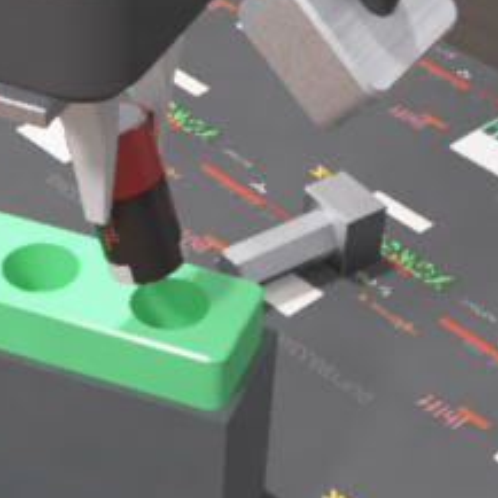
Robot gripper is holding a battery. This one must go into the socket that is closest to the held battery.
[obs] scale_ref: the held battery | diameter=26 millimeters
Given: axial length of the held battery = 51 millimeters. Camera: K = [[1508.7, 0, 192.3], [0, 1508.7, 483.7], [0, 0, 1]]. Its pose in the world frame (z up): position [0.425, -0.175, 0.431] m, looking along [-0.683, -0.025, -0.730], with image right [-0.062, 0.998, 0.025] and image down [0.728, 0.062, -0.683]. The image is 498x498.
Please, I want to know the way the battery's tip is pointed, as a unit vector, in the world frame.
[0.13, 0.28, -0.95]

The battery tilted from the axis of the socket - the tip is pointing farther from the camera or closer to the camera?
closer

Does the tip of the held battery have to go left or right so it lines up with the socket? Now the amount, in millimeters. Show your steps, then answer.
Tip at (148, 264), socket at (169, 303)
Gap along the axis ≈ 23.6 mm
Pushed straight in, it lands at (148, 320)
Its miss has a component of 20.6 px left
Scale that way ≈ 3.01 px/mm
Offset = 20.6 / 3.01 = 6.8 mm
Answer: 6.8 mm right

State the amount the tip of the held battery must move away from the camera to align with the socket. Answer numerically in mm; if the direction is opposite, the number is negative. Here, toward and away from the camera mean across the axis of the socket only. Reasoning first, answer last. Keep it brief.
Tip at (148, 264), socket at (169, 303)
Gap along the axis ≈ 23.6 mm
Pushed straight in, it lands at (148, 320)
Its miss has a component of 17.5 px closer to the camera
Scale that way ≈ 1.97 px/mm
Offset = 17.5 / 1.97 = 8.9 mm
Answer: 8.9

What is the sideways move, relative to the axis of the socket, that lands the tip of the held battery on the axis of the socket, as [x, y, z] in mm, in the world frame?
[-9.3, 6.2, 0.0]

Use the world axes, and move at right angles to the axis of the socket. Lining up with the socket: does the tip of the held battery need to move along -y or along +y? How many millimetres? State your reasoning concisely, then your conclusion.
Move right ≈ 6.8 mm, along [-0.07, 1.00, 0.00]
Move farther from the camera ≈ 8.9 mm, along [-1.00, -0.07, 0.00]
y: 6.8 × 1.0 + 8.9 × -0.07 = 6.2 mm
Answer: 6.2 mm +y

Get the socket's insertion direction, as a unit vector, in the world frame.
[0.00, 0.00, -1.00]

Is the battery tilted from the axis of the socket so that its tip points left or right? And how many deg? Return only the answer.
16° right
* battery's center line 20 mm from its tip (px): (131, 209)
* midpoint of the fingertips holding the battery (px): (124, 189)
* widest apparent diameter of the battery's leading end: 81 px
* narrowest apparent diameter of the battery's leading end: 39 px
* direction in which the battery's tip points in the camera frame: [0.25, 0.76, 0.60]
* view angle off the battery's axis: 62°
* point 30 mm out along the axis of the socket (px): (170, 231)
